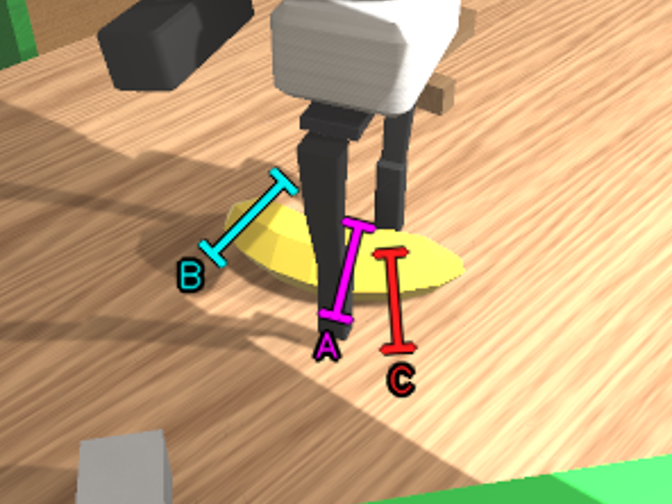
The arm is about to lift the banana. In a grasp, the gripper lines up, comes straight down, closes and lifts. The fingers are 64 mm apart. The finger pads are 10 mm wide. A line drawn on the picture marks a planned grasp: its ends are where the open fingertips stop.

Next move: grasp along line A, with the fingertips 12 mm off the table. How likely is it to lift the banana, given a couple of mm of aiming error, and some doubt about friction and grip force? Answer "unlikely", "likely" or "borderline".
likely
